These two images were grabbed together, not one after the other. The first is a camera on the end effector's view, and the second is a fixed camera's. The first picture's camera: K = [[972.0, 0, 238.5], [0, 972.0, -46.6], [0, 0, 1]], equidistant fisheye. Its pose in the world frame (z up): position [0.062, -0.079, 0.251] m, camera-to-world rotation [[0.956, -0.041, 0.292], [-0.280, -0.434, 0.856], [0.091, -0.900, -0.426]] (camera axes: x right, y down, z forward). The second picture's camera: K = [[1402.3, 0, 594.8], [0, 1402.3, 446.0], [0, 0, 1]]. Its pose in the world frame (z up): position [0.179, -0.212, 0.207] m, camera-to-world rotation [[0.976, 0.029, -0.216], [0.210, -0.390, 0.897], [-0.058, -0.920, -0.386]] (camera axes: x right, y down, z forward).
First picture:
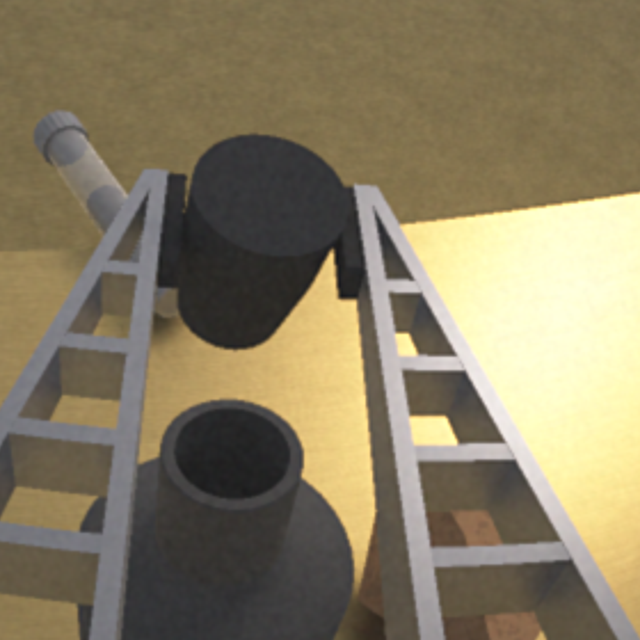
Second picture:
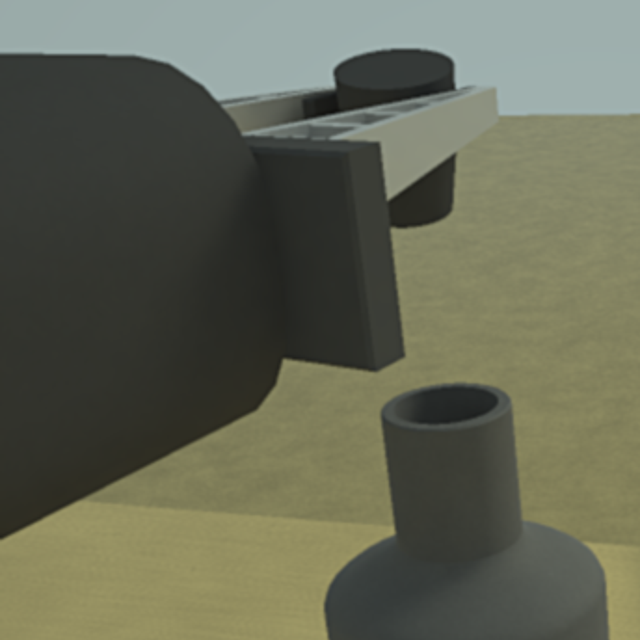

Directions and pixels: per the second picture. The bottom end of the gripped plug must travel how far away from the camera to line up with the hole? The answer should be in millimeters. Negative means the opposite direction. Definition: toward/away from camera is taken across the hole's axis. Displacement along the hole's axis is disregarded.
-2.3

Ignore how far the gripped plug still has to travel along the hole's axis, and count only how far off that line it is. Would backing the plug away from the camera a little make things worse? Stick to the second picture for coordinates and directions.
Yes

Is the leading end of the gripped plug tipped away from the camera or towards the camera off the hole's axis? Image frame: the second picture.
away

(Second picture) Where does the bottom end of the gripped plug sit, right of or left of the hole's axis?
left
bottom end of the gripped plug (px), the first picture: (229, 305)
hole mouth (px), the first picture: (232, 452)
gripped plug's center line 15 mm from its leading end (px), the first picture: (253, 240)
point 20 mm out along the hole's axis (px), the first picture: (244, 375)
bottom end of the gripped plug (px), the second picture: (409, 209)
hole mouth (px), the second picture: (446, 404)
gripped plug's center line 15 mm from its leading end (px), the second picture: (400, 124)
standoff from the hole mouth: 34.8 mm
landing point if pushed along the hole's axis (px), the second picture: (431, 401)
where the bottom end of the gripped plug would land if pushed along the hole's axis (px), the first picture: (211, 449)
